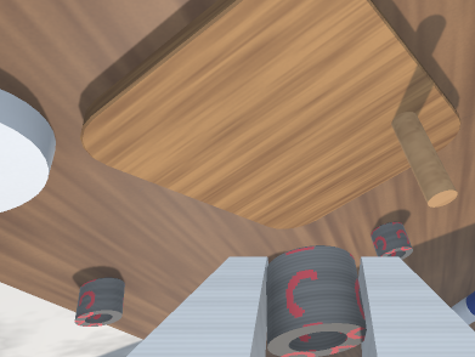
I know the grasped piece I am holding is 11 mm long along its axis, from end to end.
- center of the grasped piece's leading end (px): [310, 266]
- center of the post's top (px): [442, 198]
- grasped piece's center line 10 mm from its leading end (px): [317, 334]
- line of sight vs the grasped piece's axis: 66°
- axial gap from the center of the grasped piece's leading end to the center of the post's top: 14.5 mm
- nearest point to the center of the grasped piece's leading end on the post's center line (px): [472, 260]
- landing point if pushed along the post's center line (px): [294, 189]

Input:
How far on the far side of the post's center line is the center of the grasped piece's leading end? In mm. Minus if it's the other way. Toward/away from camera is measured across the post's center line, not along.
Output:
-26.5

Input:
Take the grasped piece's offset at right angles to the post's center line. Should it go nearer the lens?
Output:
No

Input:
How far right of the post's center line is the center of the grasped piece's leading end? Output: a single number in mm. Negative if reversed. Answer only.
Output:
-28.2

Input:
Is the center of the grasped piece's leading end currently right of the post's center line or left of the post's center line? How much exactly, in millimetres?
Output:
28.2 mm left

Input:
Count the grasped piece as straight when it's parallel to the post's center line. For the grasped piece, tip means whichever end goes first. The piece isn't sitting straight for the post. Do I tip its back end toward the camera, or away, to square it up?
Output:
Away

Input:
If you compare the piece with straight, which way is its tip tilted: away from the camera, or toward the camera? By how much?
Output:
Away from the camera, 5 degrees

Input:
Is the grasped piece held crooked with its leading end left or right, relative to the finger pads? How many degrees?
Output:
6° left
